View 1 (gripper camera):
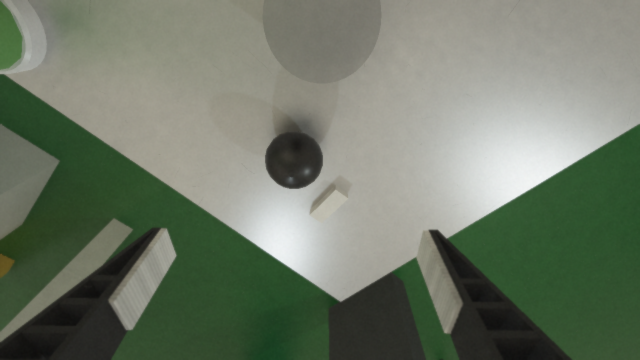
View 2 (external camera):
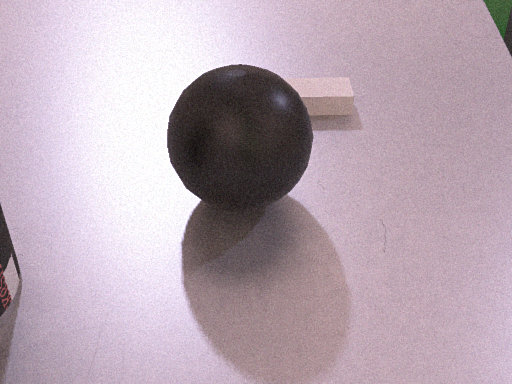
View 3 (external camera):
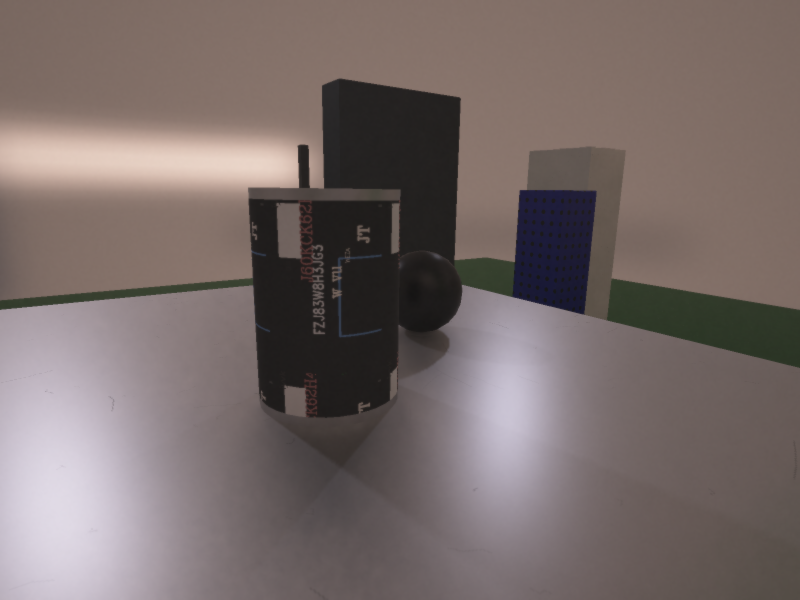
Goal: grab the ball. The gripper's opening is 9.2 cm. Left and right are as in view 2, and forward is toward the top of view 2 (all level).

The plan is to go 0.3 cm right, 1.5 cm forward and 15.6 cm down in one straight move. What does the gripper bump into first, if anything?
Nothing
